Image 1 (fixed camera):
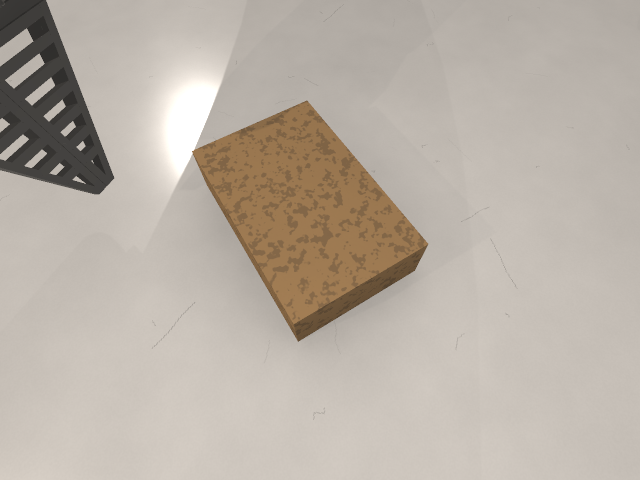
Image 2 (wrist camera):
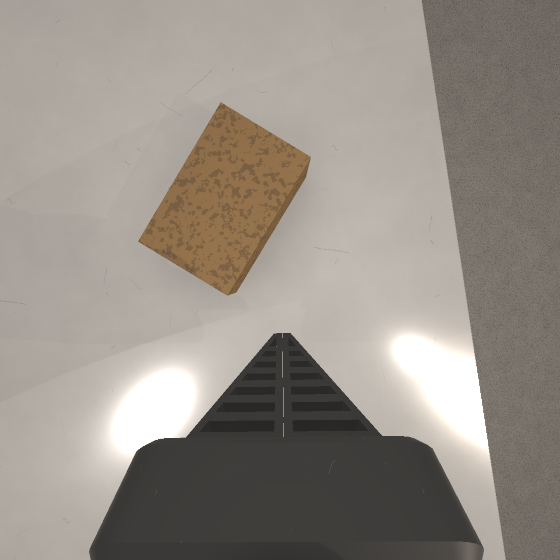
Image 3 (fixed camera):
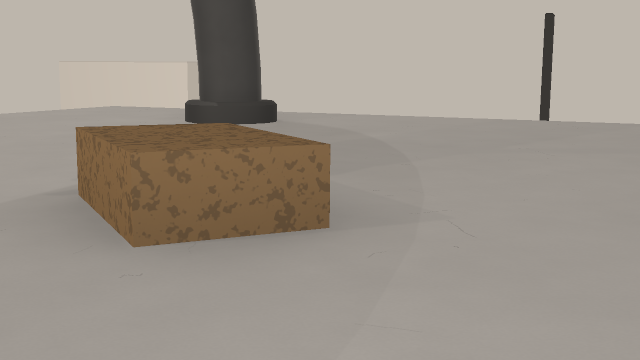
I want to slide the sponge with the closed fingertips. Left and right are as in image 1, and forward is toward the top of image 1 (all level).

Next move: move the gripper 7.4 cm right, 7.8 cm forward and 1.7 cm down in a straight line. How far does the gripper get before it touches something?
All the way
